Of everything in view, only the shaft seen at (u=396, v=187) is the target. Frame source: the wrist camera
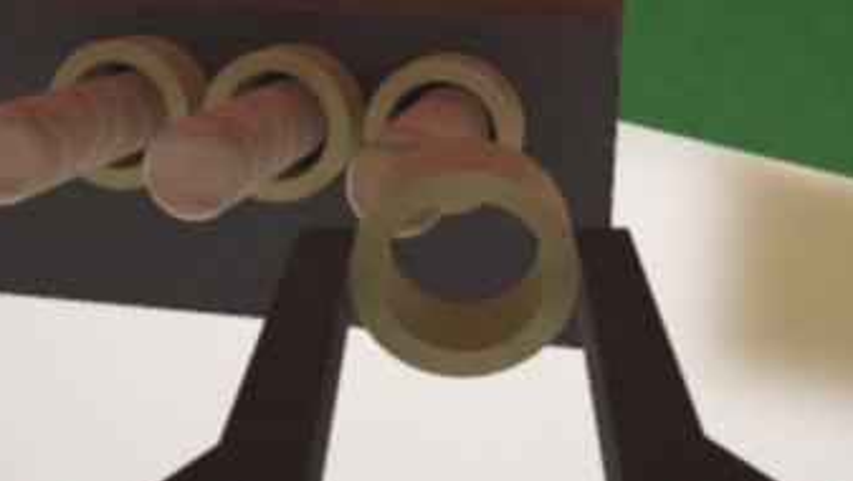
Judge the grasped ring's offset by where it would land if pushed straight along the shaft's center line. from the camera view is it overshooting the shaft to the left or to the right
to the right

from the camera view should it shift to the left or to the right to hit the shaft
to the left

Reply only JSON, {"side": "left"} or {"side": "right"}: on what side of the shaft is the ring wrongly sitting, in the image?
{"side": "right"}

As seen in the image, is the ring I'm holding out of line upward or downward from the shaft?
downward

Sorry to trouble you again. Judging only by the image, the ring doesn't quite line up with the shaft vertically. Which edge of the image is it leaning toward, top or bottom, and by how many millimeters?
Bottom, 5.2 mm

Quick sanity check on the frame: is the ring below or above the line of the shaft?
Below

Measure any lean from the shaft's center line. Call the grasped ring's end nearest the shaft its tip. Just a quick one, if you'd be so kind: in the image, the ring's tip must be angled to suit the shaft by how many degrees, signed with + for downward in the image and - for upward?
+9°

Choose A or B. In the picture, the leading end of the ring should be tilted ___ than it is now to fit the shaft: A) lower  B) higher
A

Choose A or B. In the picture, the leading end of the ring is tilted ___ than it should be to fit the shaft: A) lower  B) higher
B

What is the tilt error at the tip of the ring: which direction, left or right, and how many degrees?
Left, 9°

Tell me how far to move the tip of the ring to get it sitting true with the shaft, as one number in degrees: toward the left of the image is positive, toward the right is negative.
-9°

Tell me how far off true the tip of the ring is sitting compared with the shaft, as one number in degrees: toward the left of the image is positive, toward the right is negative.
9°
